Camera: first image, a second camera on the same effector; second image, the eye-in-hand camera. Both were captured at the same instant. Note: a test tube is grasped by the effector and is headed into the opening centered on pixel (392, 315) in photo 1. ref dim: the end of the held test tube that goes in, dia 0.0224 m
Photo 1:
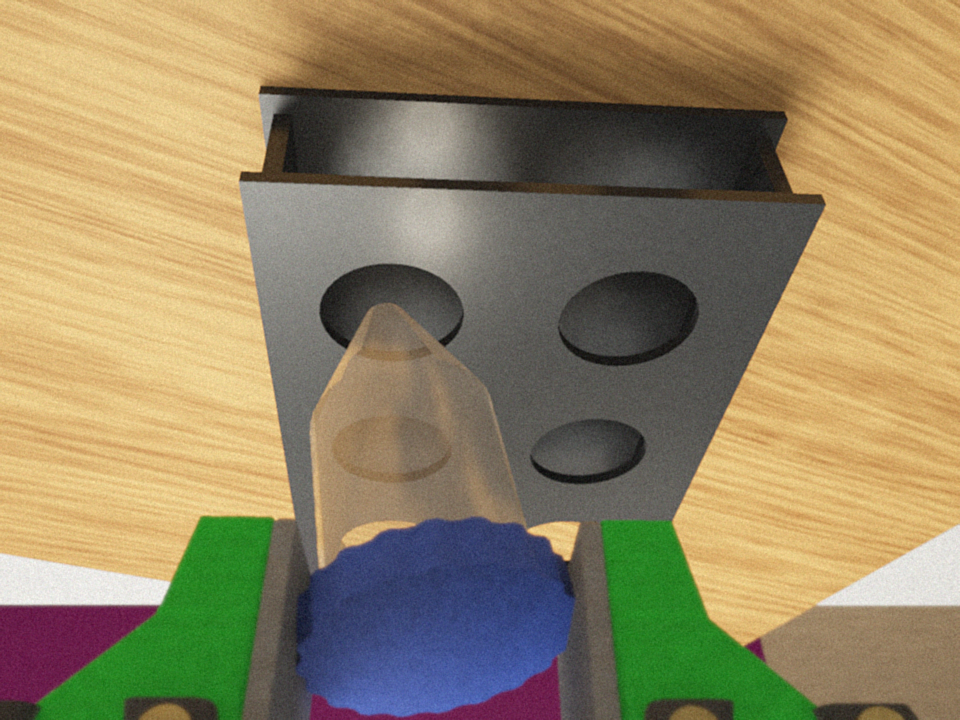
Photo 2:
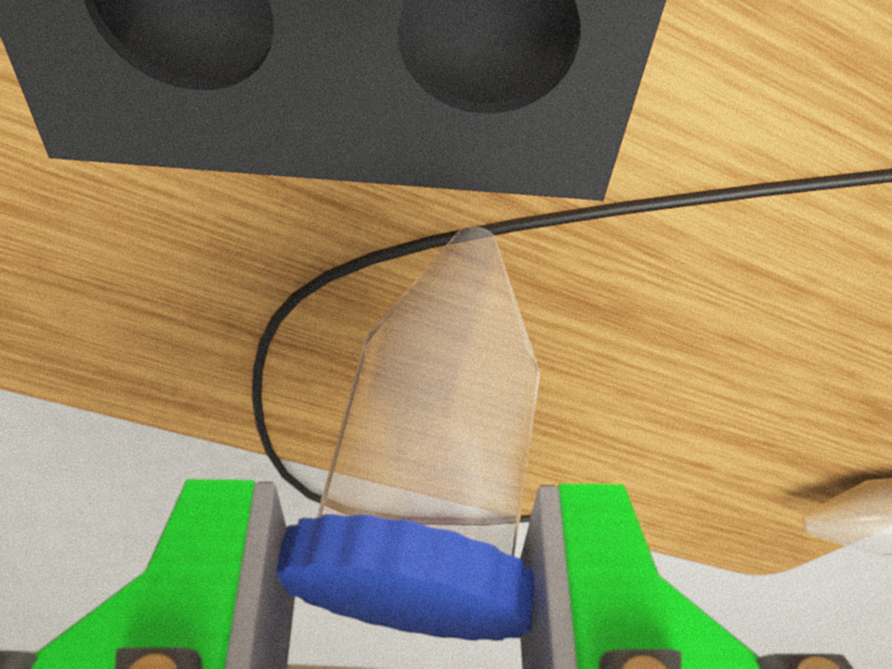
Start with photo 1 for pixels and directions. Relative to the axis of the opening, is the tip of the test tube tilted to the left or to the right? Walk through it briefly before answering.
Tip at (385, 318)
30 mm back along its center line: (414, 487)
If it were straight, that would be at (376, 508)
The difference has a component of 36.8 px to the right
At about 8.73 px/mm, that's 36.8 / 8.73 = 4.2 mm
Its back end leans asin(4.2 / 30) = 8° that way, so its tip points to the left
Answer: left
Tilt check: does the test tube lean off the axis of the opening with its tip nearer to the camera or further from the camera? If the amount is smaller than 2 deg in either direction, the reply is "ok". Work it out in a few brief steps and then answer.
Tip at (385, 318)
30 mm back along its center line: (414, 487)
If it were straight, that would be at (376, 508)
The difference has a component of 17.5 px nearer to the camera
At about 4.54 px/mm, that's 17.5 / 4.54 = 3.9 mm
Its back end leans asin(3.9 / 30) = 7° that way, so its tip points further from the camera
Answer: further
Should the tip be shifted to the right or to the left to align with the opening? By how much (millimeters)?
1.0 mm right
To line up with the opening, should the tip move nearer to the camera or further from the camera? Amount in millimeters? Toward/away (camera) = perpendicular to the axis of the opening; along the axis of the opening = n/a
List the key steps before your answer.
Photo 1: tip at (385, 318), opening at (392, 315)
Photo 2: tip at (476, 239), opening at (488, 38)
Let g be the gap along the axis, d the offset away from photo 1's camera, and s the offset to the right in photo 1
s ≈ -1.0 mm
In photo 1 it looks 0.5 mm out along the axis: 0.73 g + 0.68 d = 0.5
In photo 2 it looks 26.1 mm out along the axis: 0.54 g - 0.83 d - 0.13 s = 26.1
Solving: g = 18.6 mm, d = -19.2 mm
Answer: 19.2 mm further
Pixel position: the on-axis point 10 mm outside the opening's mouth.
(390, 360)
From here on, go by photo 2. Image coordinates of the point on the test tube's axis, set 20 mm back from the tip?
(450, 364)
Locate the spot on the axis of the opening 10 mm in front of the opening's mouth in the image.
(489, 84)
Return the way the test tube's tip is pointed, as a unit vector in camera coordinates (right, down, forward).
[0.18, -0.84, 0.51]
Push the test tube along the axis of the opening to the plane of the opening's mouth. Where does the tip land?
(476, 151)
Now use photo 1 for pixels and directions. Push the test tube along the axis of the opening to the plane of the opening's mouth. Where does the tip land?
(389, 229)
